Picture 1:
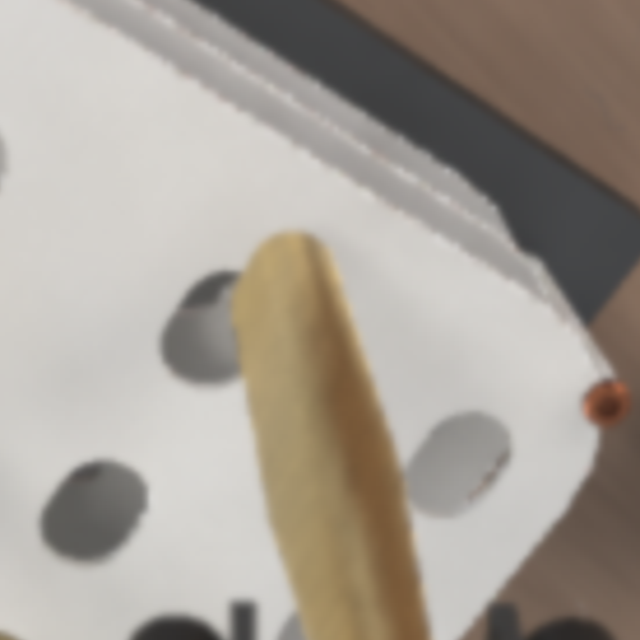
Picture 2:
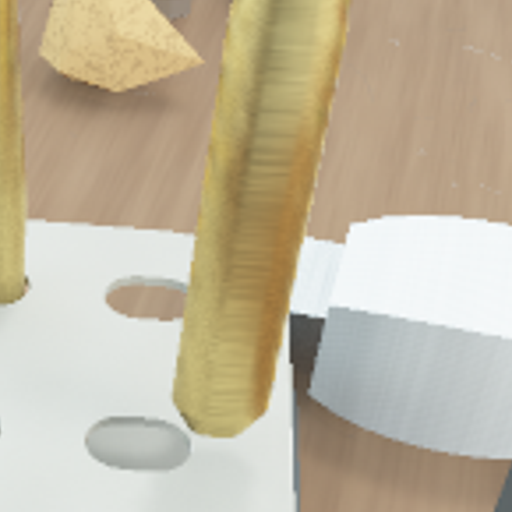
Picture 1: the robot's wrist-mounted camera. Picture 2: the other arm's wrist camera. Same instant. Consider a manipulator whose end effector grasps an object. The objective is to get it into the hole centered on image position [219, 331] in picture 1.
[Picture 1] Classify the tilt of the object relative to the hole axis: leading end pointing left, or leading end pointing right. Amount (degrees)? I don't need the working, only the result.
3° right
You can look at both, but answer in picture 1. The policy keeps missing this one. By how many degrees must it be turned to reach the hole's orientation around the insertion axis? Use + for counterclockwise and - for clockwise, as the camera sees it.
-6°
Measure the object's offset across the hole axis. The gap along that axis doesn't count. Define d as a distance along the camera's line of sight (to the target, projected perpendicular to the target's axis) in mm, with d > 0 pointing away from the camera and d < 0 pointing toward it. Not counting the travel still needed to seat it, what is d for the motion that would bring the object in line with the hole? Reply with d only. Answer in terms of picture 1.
5.7
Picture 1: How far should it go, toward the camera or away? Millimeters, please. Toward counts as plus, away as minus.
-5.7 mm
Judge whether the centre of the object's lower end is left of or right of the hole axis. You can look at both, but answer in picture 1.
right
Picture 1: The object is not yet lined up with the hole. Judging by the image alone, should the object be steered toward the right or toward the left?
Toward the left
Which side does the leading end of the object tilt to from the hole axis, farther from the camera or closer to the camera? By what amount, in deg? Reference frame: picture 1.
6° farther
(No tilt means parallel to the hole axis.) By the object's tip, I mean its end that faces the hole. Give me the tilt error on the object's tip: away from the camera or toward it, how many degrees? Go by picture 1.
Away from the camera, 6°
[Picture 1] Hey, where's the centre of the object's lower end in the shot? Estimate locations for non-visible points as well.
(280, 277)
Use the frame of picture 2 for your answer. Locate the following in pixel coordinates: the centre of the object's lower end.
(215, 425)
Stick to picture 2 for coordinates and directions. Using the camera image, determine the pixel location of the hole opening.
(138, 443)
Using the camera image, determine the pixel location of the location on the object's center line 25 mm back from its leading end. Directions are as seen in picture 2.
(246, 253)
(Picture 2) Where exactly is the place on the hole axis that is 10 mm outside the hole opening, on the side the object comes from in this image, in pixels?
(144, 385)
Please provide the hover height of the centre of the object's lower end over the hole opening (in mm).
4.8
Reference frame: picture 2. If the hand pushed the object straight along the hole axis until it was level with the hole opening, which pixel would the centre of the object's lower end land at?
(211, 452)
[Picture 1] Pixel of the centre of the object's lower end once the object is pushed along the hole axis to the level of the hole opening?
(272, 258)
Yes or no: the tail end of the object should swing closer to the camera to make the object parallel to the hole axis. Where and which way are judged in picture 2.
yes
